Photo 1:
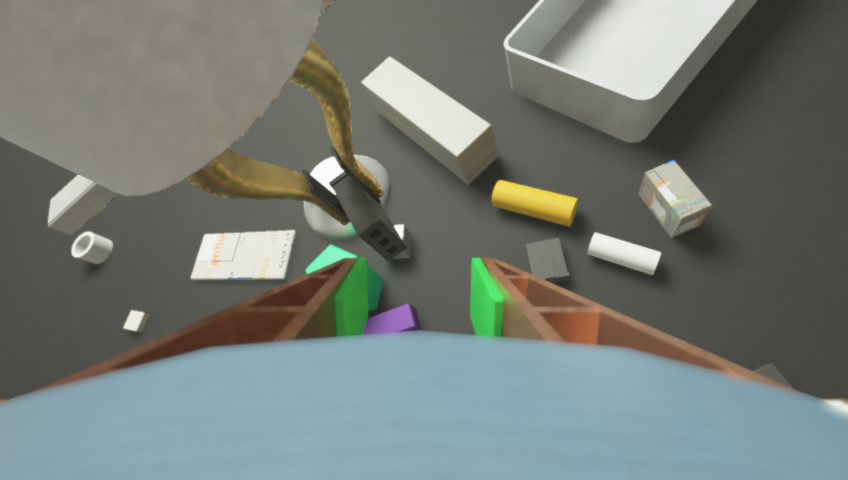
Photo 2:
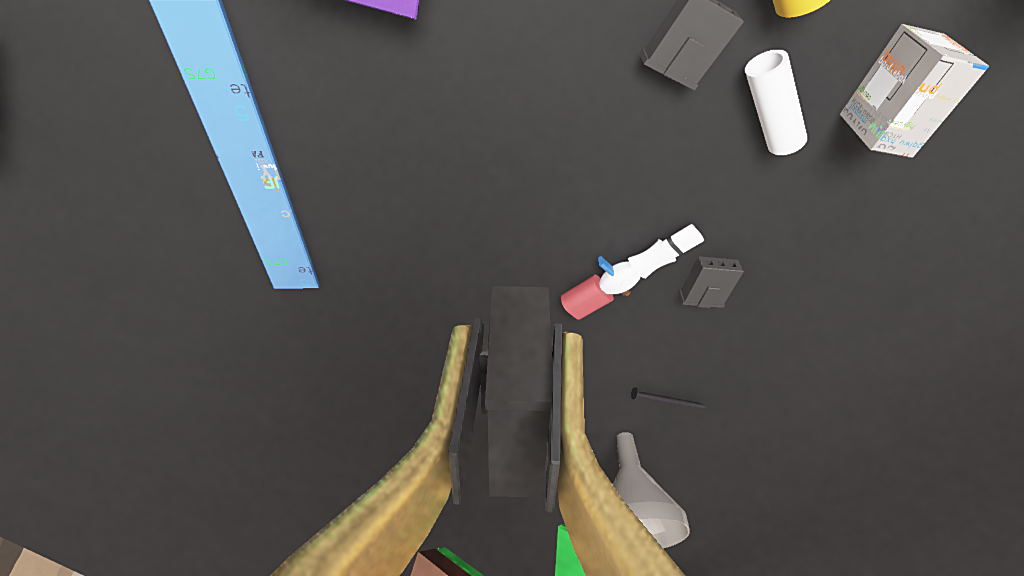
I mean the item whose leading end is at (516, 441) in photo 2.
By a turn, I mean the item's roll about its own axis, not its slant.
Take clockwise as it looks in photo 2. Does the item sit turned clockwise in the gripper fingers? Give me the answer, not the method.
no
